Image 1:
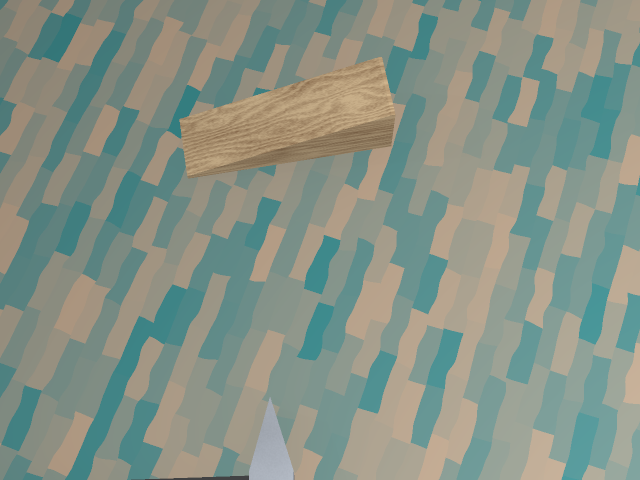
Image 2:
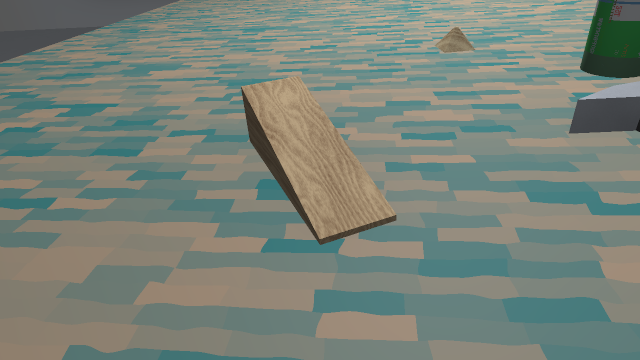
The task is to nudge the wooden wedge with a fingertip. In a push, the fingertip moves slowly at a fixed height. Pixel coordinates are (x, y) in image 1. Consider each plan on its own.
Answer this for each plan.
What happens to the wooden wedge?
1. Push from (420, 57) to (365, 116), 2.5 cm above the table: It slides, and turns clockwise by about 20° (seen from above).
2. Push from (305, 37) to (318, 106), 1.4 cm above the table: It slides, and turns clockwise by about 20° (seen from above).
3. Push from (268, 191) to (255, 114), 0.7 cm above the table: It slides, and turns clockwise by about 40° (seen from above).
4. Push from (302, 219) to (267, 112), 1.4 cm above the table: It slides, and turns clockwise by about 40° (seen from above).
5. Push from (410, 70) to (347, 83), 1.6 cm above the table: It slides, and turns counterclockwise by about 5° (seen from above).
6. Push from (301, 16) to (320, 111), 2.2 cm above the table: It slides, and turns clockwise by about 25° (seen from above).
